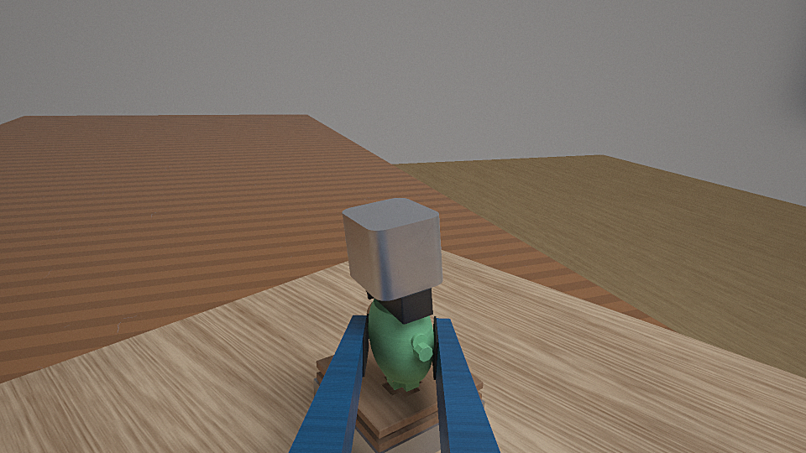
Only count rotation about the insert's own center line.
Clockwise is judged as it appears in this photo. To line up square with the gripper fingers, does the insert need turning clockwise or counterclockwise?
clockwise
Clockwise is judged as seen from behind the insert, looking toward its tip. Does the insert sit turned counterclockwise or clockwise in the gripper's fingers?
counterclockwise
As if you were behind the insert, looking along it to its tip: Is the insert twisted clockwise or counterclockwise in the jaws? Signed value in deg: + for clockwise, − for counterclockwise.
-29
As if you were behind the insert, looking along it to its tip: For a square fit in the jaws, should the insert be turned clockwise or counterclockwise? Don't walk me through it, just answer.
clockwise
